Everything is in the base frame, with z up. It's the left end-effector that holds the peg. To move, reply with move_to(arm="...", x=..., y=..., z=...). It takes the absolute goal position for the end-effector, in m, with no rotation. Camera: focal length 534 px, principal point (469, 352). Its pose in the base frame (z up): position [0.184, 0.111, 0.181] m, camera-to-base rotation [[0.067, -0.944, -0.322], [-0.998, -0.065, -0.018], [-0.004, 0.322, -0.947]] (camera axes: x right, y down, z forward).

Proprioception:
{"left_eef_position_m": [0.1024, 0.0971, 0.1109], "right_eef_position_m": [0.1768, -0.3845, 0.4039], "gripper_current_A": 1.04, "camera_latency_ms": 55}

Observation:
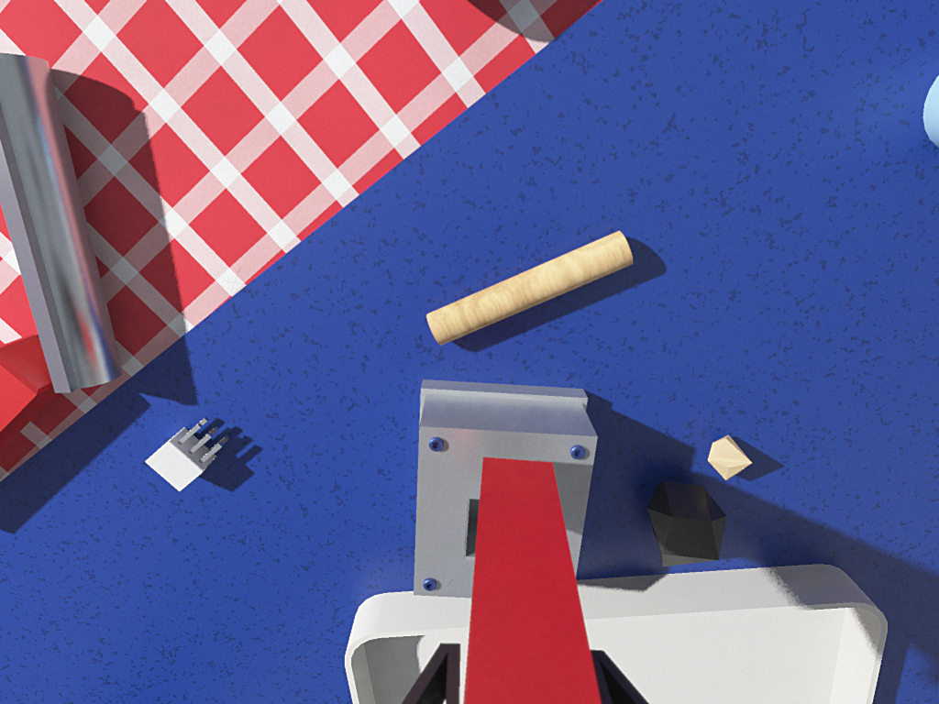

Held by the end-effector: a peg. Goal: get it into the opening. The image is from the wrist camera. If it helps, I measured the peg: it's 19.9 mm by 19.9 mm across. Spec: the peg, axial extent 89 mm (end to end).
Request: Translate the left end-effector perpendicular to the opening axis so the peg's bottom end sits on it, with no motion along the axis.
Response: move_to(arm="left", x=0.0777, y=0.0981, z=0.1109)
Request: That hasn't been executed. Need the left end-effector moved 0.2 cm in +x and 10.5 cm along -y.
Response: move_to(arm="left", x=0.1044, y=-0.0079, z=0.1109)
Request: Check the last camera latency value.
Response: 55 ms
